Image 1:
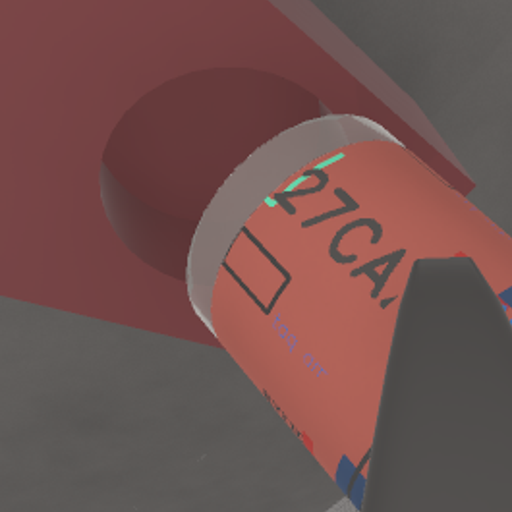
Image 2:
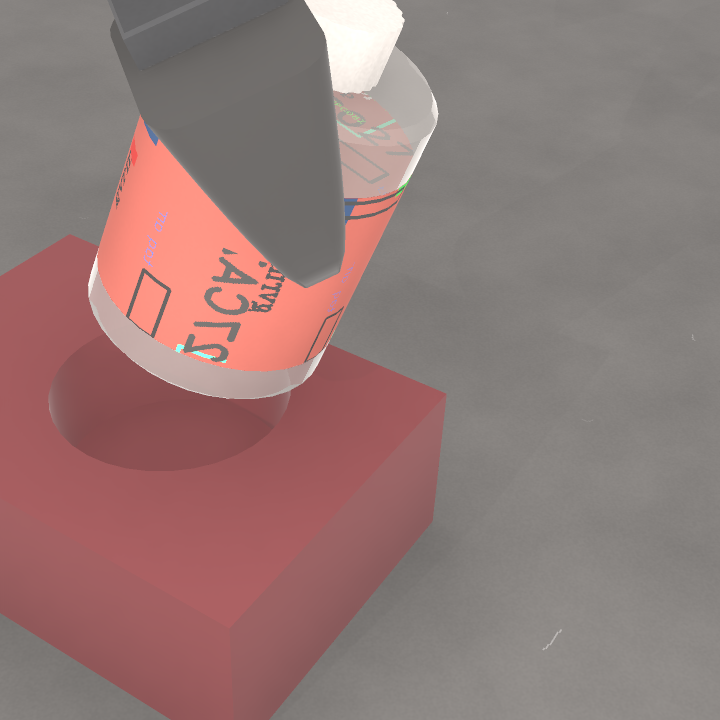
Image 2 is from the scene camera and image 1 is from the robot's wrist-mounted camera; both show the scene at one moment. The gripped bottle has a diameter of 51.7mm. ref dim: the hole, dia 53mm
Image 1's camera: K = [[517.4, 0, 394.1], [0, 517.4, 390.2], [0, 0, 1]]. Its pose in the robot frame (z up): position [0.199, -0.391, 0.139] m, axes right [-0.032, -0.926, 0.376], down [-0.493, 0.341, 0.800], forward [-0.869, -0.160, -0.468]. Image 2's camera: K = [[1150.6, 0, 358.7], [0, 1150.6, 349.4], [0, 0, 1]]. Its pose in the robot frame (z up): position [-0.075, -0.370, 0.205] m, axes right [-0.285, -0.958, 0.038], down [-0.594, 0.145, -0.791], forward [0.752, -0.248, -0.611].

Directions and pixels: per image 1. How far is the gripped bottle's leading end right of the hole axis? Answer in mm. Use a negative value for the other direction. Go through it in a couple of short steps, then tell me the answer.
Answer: Leading end at [299, 235], hole at [239, 197]
Gap along the axis ≈ 17.1 mm
Pushed straight in, it lands at [277, 183]
Its miss has a component of 40.1 px right
Scale that way ≈ 4.62 px/mm
Offset = 40.1 / 4.62 = 8.7 mm
Answer: +8.7
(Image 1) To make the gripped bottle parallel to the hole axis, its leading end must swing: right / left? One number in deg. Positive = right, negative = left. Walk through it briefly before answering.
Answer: Leading end at [299, 235]
20 mm back along its center line: [362, 299]
If it were straight, that would be at [331, 306]
The difference has a component of 32.7 px right
At about 5.3 px/mm, that's 32.7 / 5.3 = 6.2 mm
Its back end leans asin(6.2 / 20) = 18° that way, so its leading end points left
Answer: +18
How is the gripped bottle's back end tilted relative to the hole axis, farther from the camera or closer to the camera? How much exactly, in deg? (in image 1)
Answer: farther, 8 degrees
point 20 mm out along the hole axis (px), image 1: [263, 260]
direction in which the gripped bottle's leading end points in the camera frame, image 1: [-0.65, -0.70, 0.29]
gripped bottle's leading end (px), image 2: [206, 319]
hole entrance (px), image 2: [171, 388]
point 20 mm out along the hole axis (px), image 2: [165, 315]
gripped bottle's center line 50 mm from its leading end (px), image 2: [284, 124]
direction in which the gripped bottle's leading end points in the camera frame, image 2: [-0.37, 0.72, 0.58]
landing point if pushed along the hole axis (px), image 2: [209, 380]
